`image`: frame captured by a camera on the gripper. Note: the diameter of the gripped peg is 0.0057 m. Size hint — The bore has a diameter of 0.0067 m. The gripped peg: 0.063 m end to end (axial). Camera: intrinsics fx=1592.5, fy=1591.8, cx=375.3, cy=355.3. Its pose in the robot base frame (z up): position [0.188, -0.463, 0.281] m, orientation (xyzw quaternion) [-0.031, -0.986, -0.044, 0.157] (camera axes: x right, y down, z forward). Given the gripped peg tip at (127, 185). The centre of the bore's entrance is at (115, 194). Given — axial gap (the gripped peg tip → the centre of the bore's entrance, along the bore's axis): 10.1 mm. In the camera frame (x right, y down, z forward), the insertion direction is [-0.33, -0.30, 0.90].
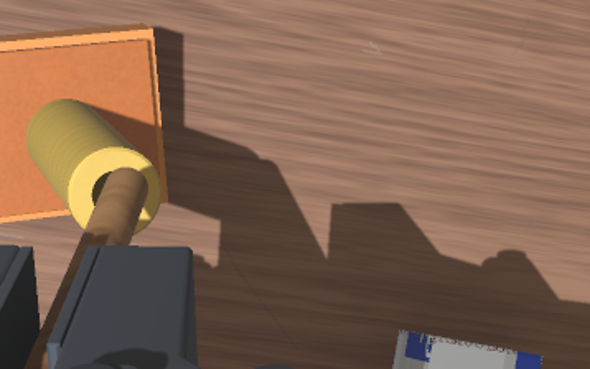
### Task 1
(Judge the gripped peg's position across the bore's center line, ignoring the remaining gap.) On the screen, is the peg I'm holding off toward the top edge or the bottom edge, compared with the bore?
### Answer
top
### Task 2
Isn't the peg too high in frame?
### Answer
Yes
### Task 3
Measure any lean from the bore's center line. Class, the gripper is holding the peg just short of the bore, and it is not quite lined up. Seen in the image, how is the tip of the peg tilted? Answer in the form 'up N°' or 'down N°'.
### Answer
up 8°
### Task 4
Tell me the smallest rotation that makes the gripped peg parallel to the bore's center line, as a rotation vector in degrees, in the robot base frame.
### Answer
[8, -18, 4]
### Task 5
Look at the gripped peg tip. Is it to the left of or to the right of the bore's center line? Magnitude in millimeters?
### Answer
0.1 mm left
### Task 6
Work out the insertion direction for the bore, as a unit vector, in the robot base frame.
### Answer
[0.02, -0.22, -0.97]
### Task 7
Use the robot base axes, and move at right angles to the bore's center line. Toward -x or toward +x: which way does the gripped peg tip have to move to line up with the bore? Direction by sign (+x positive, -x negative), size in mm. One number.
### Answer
-0.2
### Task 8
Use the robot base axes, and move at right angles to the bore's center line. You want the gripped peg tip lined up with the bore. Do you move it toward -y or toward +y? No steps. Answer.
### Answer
+y
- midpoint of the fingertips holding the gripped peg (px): (68, 339)
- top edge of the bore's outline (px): (114, 170)
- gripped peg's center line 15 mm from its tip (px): (111, 226)
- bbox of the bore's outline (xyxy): [91, 170, 139, 218]
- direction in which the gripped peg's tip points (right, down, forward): [0.00, -0.44, 0.90]
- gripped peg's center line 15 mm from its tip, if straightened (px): (150, 209)
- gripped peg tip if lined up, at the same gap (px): (129, 210)
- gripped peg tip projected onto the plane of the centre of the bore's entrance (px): (113, 170)
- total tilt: 20°
